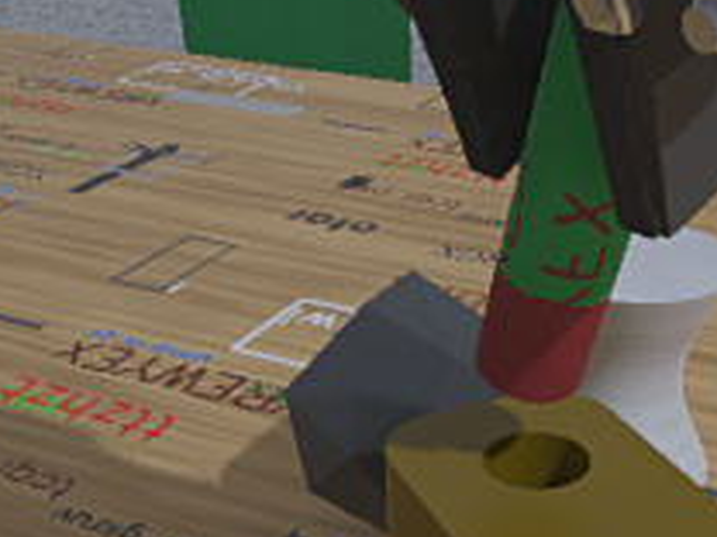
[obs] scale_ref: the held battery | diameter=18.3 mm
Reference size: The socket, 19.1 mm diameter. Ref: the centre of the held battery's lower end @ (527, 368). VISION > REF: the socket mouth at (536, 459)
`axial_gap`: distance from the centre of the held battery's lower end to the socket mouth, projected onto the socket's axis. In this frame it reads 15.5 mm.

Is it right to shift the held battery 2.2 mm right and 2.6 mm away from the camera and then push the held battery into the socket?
No. That move goes the wrong way. Tilt the held battery's back end 11.7° left and 10.4° away from the camera, pivoting on its tip. Shift the held battery 2.2 mm right and 2.6 mm towards the camera. Then slide it straight in.
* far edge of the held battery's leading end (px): (531, 335)
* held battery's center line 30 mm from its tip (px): (577, 198)
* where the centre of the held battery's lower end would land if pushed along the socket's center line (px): (523, 451)
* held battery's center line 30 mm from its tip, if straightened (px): (536, 177)
